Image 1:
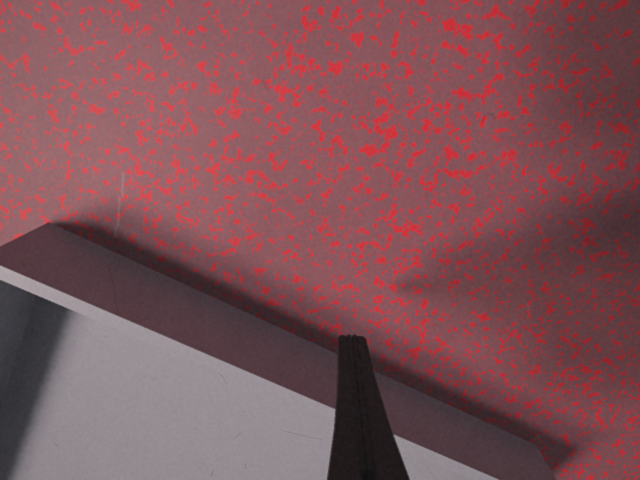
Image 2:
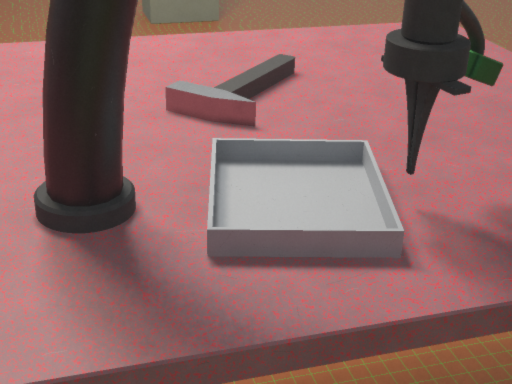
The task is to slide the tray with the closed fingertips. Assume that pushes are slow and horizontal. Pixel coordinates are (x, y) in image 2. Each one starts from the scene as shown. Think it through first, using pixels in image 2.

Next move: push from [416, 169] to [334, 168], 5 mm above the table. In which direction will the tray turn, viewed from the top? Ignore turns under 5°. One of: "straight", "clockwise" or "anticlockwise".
Center of mass: [296, 197]
Looking along the push, its line passes 68 mm right of the center of mass.
Pushing on the right turns it counterclockwise.
Answer: anticlockwise

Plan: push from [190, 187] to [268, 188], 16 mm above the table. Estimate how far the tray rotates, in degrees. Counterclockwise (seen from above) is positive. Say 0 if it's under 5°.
Center of mass: [296, 197]
The line of the push goes through the center of mass.
That leaves almost no lever to turn it.
Answer: 0

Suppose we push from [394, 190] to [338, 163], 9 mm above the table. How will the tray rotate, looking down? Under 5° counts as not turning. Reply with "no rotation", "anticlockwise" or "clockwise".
Center of mass: [296, 197]
Looking along the push, its line passes 83 mm right of the center of mass.
Pushing on the right turns it counterclockwise.
Answer: anticlockwise

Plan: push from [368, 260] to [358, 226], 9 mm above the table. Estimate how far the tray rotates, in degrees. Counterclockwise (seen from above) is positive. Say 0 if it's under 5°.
Center of mass: [296, 197]
Looking along the push, its line passes 50 mm right of the center of mass.
Pushing on the right turns it counterclockwise.
Answer: 9

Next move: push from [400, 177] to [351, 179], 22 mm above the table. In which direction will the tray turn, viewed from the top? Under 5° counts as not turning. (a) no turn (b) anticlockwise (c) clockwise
Center of mass: [296, 197]
Looking along the push, its line passes 2 mm right of the center of mass.
That leaves almost no lever to turn it.
Answer: a

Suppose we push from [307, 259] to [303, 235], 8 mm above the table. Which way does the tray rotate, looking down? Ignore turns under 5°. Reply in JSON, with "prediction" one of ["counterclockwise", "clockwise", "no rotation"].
Center of mass: [296, 197]
Looking along the push, its line passes 1 mm right of the center of mass.
That leaves almost no lever to turn it.
Answer: {"prediction": "no rotation"}
